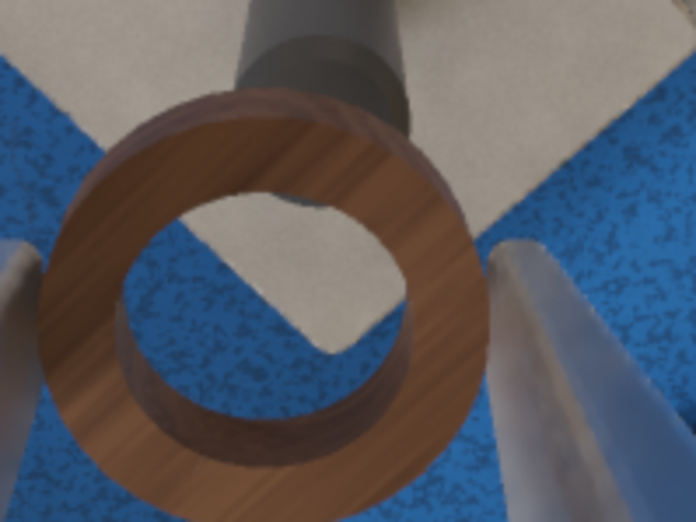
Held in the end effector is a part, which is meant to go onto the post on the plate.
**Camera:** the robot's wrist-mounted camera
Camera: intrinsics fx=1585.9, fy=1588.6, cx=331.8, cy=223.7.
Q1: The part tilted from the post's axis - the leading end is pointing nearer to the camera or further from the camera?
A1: further
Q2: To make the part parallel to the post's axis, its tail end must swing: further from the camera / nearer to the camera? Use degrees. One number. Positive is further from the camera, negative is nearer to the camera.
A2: +2.7
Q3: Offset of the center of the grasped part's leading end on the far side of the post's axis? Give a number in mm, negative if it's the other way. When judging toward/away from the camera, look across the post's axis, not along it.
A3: +5.4
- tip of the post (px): (319, 129)
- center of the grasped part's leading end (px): (265, 293)
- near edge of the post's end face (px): (324, 58)
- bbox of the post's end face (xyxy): [247, 59, 392, 197]
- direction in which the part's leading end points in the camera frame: [-0.03, -0.34, 0.94]
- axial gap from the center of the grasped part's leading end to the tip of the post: 29.8 mm
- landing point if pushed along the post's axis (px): (276, 174)
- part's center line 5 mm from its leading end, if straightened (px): (263, 317)
